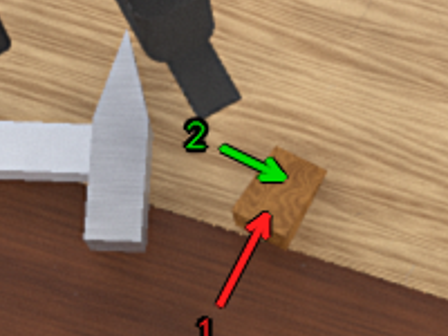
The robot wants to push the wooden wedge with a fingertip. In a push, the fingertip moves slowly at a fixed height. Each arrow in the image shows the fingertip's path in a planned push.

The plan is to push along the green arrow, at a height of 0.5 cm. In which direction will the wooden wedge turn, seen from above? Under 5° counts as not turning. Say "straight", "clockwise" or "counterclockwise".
clockwise
